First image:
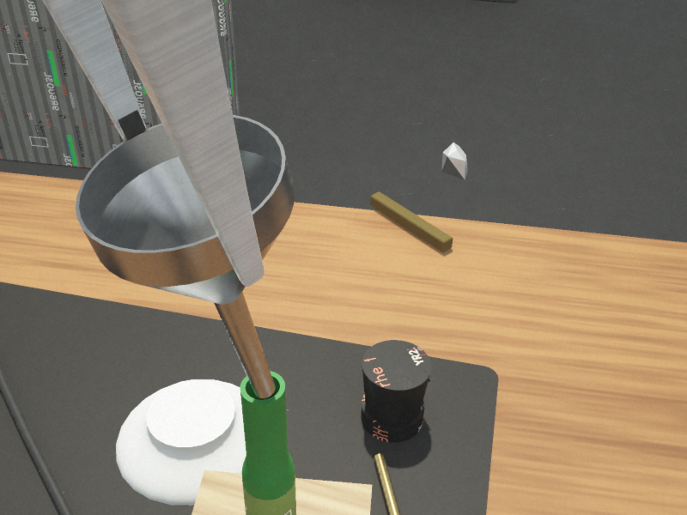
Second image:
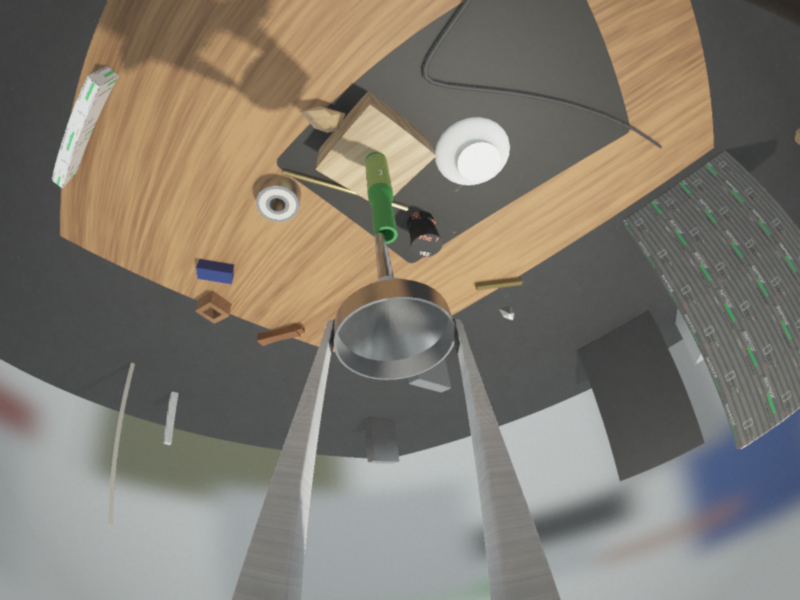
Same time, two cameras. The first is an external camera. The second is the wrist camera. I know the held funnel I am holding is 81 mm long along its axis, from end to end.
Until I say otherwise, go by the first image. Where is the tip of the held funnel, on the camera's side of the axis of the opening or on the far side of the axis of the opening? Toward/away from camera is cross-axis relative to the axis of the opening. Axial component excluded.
Camera's side

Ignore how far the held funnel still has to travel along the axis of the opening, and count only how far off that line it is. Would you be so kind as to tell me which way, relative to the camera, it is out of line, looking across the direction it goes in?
Toward the camera

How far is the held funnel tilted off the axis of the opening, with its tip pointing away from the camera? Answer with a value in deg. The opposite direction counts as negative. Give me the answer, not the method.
+6

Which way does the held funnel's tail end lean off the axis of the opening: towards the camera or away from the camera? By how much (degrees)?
6° towards

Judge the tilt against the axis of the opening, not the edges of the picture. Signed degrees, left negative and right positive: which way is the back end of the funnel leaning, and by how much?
-11°

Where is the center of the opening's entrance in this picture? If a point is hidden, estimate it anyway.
(262, 386)

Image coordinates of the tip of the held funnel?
(264, 389)

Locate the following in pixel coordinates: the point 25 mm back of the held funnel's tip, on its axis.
(243, 336)

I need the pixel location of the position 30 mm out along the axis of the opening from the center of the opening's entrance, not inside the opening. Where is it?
(257, 312)

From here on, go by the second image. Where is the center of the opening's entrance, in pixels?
(385, 235)

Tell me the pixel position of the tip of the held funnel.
(379, 237)

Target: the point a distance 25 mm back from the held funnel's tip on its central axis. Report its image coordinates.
(383, 261)

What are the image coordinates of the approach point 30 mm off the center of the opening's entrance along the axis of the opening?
(390, 273)

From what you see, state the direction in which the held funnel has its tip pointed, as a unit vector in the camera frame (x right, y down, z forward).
[-0.12, -0.65, 0.75]

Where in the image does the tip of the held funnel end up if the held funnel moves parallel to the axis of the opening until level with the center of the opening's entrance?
(379, 234)

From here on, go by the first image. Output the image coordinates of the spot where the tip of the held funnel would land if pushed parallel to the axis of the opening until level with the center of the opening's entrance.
(265, 396)
